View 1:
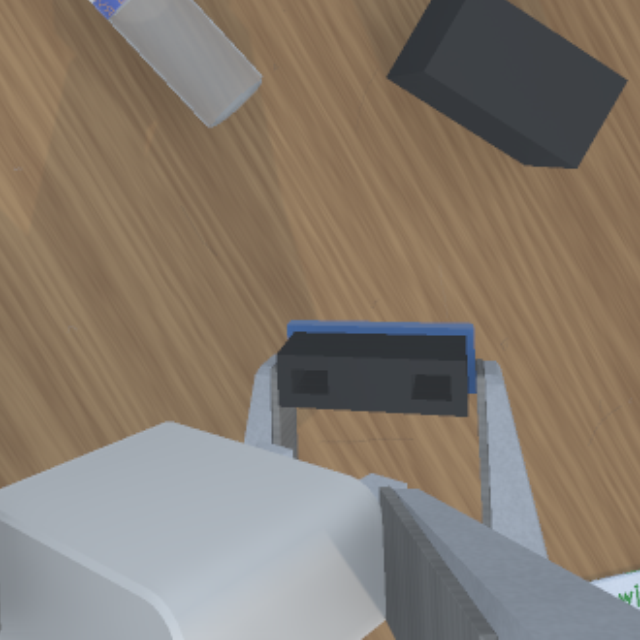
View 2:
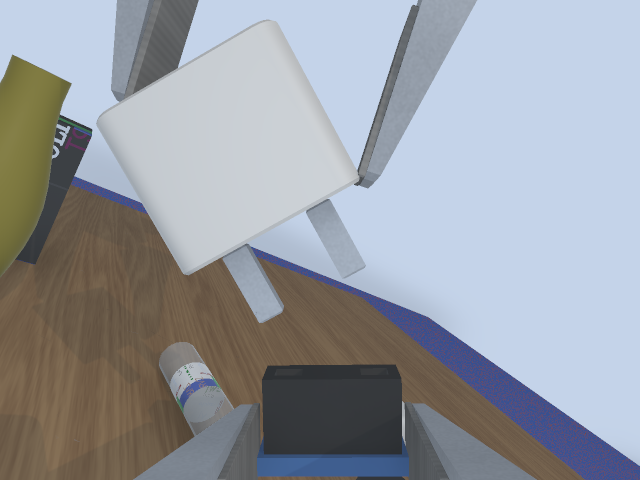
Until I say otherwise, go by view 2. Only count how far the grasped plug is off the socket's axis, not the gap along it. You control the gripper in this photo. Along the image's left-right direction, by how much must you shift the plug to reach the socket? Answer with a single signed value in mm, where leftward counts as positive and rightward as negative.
-4.1 mm

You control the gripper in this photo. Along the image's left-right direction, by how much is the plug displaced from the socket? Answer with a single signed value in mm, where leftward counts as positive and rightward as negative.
+4.1 mm

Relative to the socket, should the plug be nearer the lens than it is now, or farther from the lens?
Farther

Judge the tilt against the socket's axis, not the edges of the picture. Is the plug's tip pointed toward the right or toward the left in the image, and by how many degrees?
Toward the right, 28°
